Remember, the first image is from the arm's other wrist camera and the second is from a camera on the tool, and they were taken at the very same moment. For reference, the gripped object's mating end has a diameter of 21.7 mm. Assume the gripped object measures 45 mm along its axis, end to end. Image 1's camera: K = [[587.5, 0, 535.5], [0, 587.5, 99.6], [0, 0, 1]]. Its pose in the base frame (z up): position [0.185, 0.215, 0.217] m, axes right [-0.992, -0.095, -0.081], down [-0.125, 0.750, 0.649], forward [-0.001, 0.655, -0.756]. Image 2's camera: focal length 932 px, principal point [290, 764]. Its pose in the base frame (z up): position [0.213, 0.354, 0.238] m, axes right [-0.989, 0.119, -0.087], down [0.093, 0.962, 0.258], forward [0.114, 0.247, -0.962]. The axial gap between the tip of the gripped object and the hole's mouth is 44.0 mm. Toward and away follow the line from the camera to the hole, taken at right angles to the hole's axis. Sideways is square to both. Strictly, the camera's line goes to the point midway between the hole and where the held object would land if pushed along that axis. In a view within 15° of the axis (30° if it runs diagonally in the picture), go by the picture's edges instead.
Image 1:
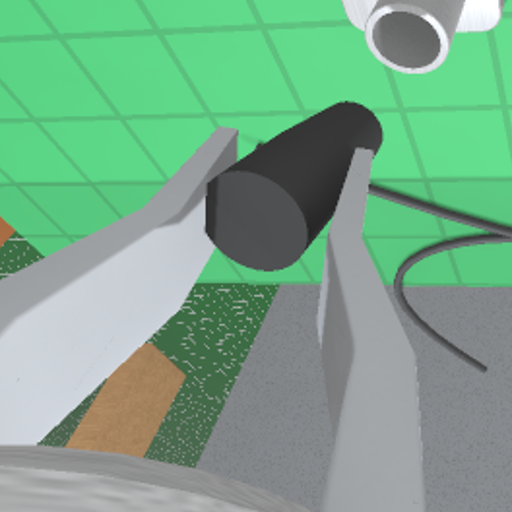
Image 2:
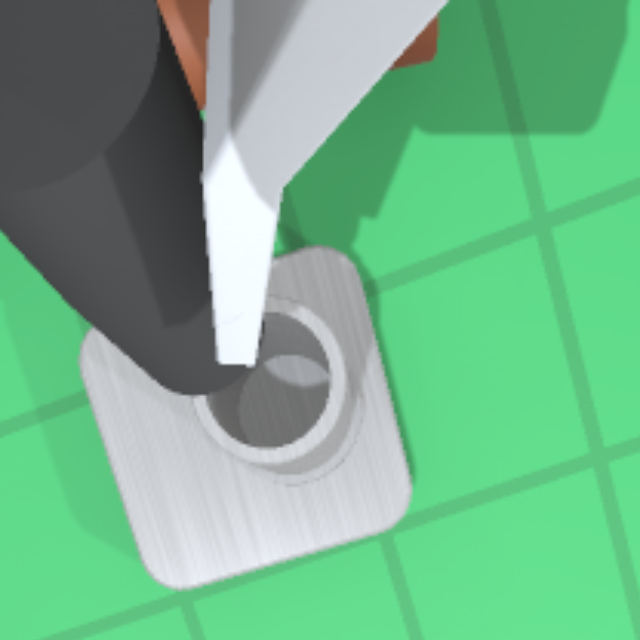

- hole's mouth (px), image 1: [406, 41]
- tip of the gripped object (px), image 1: [352, 131]
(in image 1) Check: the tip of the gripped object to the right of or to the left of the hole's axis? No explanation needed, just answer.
left
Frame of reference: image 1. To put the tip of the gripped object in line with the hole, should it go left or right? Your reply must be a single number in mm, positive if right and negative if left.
3.7
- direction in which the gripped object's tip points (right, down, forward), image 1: [0.15, -0.36, 0.92]
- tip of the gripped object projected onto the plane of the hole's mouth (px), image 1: [395, 37]
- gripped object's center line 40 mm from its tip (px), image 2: [56, 100]
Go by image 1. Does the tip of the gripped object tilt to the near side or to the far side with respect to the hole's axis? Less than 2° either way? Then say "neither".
far side
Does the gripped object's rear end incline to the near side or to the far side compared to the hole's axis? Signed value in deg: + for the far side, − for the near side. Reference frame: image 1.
-15
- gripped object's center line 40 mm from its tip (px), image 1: [266, 210]
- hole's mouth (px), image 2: [266, 381]
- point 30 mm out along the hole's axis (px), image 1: [380, 101]
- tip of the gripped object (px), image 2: [200, 331]
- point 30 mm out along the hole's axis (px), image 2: [243, 352]
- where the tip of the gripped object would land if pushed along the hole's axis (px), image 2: [245, 379]
